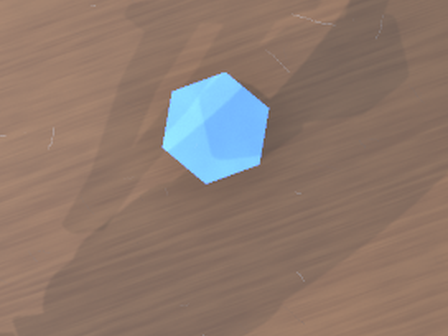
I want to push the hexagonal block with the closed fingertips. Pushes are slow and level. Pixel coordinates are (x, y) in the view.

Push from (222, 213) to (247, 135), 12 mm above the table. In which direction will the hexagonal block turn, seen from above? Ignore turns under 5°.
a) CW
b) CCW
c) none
b
